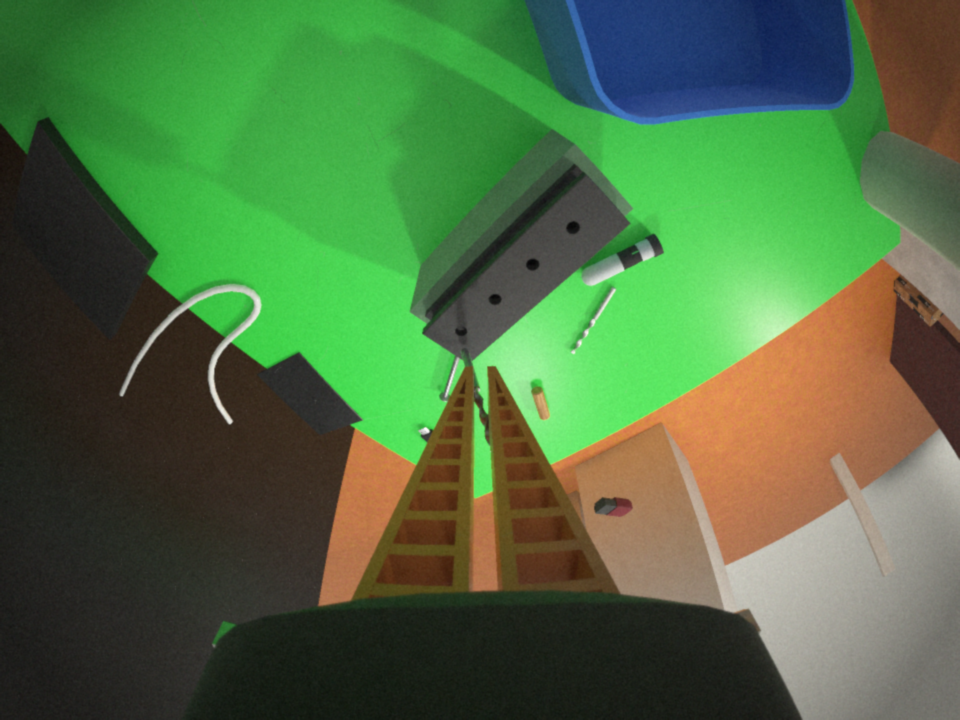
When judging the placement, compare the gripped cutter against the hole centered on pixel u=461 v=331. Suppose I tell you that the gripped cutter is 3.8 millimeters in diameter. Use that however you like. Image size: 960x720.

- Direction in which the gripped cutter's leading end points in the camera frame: [-0.21, -0.64, 0.74]
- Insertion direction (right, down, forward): [-0.02, -0.65, 0.76]
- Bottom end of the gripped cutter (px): [464, 350]
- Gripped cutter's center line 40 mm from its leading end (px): [483, 416]
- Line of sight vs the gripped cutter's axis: 40°

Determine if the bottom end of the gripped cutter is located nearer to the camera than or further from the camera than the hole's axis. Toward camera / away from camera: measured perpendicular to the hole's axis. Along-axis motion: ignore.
Further

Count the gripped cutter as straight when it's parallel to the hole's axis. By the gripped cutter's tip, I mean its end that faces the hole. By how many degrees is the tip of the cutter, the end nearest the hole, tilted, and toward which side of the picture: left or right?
11° to the left

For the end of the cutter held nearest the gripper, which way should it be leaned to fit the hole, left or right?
left
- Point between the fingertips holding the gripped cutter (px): [480, 386]
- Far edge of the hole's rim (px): [460, 336]

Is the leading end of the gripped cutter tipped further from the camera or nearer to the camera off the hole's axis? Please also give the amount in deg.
Further, 1°
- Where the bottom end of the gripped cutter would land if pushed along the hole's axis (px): [464, 347]
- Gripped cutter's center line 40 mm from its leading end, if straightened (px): [463, 417]
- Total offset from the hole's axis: 9 mm
